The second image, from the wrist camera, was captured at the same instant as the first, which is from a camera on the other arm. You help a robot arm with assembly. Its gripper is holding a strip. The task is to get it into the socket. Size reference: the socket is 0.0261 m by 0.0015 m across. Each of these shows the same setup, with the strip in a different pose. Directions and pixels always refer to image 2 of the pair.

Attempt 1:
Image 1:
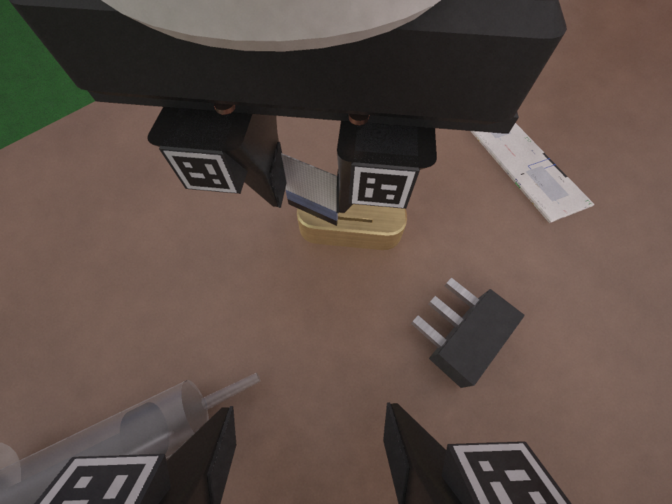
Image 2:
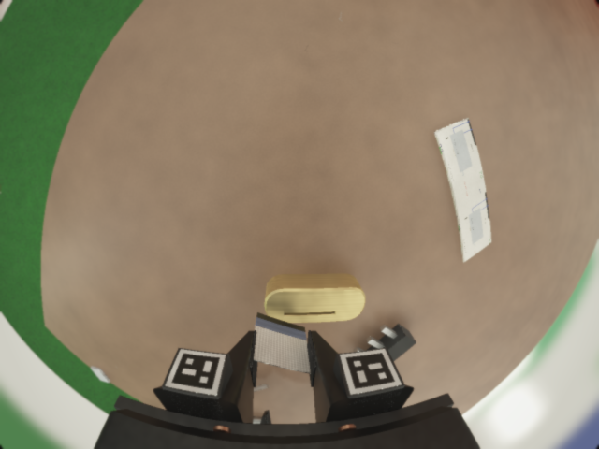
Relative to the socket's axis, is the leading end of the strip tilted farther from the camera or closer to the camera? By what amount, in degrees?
Farther, 2.2 degrees

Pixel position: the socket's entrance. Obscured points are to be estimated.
[309, 314]

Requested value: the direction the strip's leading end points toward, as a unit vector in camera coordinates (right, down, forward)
[-0.07, -0.26, 0.96]

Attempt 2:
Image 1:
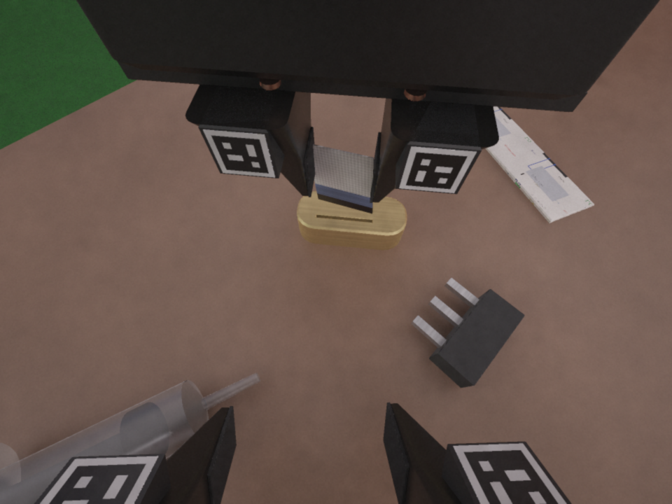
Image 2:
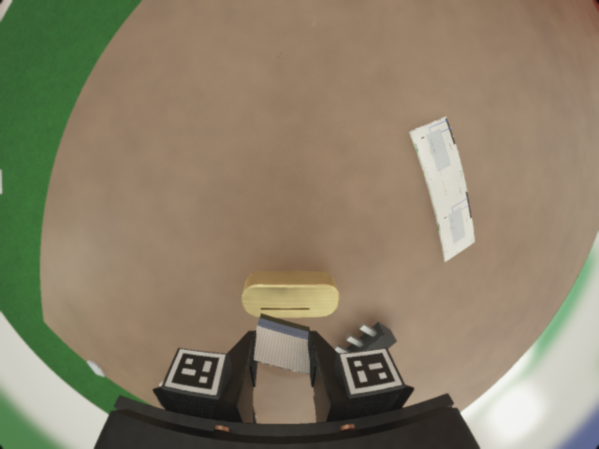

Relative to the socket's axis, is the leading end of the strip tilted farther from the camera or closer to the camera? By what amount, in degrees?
Farther, 2.5 degrees

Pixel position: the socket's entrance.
[285, 309]

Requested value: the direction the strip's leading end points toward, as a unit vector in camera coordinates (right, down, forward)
[0.03, -0.26, 0.97]

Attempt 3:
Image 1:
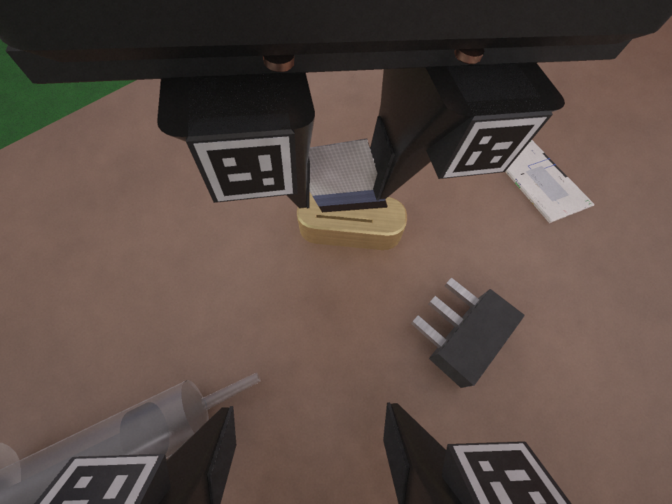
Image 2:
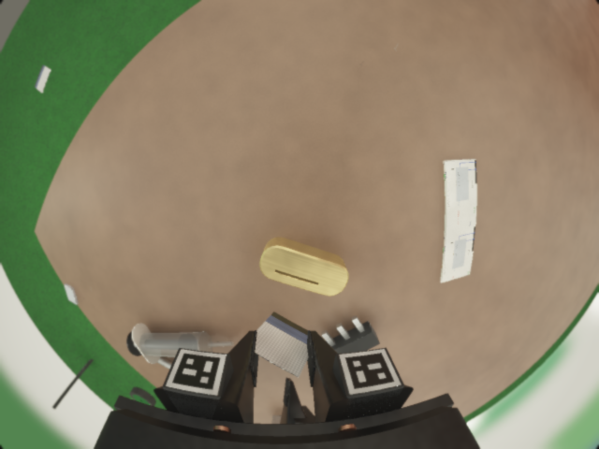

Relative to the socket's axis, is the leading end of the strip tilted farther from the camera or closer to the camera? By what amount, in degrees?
Farther, 7.7 degrees

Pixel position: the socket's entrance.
[297, 277]

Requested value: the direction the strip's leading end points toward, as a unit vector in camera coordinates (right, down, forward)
[0.31, -0.13, 0.94]

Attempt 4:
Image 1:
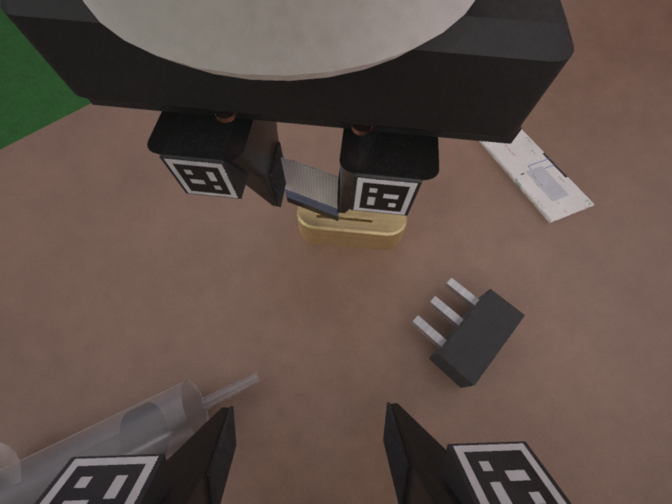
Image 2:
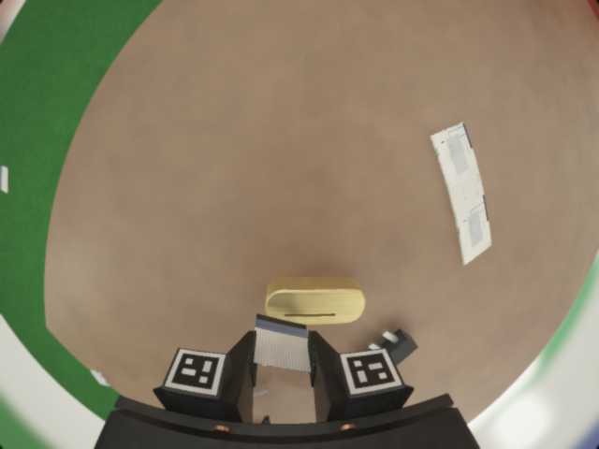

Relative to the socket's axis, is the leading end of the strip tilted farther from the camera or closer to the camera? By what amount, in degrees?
Closer, 3.4 degrees

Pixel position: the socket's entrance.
[310, 315]

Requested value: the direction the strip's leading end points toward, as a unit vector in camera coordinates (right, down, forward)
[-0.07, -0.30, 0.95]
